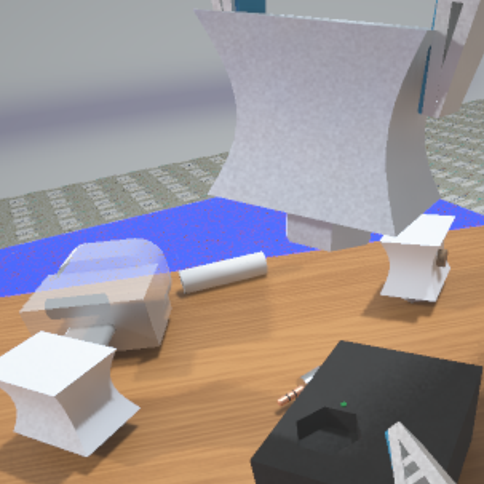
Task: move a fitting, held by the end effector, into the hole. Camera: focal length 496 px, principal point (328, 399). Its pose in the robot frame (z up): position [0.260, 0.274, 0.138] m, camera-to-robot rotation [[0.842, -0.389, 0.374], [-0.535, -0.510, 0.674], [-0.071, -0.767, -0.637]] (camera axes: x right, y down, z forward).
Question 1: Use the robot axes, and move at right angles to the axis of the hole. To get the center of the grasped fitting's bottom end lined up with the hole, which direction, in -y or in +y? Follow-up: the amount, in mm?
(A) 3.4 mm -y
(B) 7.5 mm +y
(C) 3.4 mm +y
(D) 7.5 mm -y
C
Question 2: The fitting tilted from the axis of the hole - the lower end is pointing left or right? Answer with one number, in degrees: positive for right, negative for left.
-8
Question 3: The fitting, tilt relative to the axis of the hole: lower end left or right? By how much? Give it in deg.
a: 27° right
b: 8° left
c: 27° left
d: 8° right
b
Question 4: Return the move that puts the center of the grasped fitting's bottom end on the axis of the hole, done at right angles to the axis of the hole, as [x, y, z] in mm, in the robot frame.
[-2.7, 3.4, 0.0]
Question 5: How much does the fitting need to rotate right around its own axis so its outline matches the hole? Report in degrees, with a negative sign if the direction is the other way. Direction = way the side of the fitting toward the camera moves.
2
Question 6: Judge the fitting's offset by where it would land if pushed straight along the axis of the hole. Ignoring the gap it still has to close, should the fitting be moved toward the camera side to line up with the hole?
No
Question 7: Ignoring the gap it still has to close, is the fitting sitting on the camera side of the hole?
Yes
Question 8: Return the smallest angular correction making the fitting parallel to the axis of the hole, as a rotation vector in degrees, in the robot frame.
[-3, -8, 0]
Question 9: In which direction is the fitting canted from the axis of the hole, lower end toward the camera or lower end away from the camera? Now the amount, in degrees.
Toward, 1°
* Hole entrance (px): (328, 429)
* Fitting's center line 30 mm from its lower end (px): (337, 76)
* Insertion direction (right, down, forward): [0.07, 0.77, 0.64]
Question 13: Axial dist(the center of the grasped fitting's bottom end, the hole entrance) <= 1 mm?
No
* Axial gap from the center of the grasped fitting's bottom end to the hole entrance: 61.0 mm
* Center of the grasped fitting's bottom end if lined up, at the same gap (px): (308, 233)
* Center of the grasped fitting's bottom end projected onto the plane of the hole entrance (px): (341, 432)
